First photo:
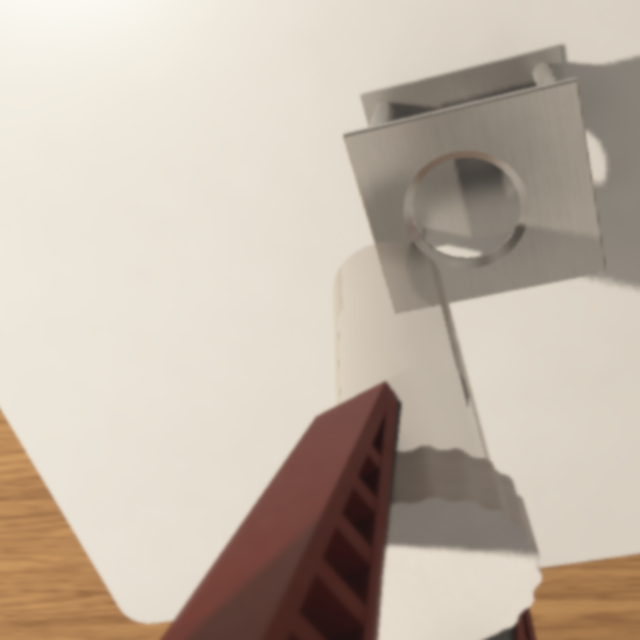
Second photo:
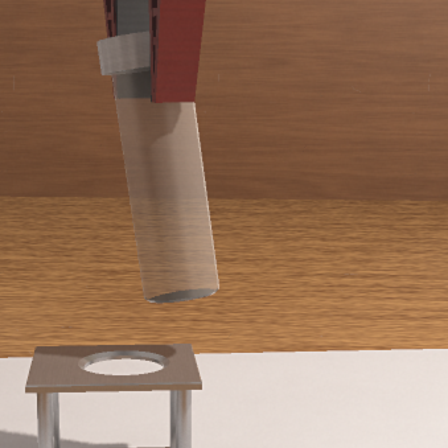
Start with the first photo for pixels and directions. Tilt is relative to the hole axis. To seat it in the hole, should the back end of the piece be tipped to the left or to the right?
left

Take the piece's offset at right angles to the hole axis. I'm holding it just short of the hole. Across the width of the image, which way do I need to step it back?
To the right.

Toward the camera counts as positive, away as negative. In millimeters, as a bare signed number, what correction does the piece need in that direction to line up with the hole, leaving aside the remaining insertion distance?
12

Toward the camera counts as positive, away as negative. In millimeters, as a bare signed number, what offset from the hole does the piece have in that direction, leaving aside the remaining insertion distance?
-12
